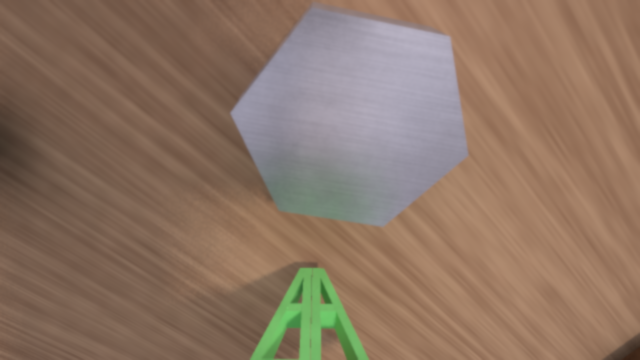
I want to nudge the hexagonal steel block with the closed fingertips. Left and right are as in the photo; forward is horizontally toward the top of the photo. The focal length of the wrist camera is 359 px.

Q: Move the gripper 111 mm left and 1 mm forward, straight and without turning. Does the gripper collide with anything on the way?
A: No.
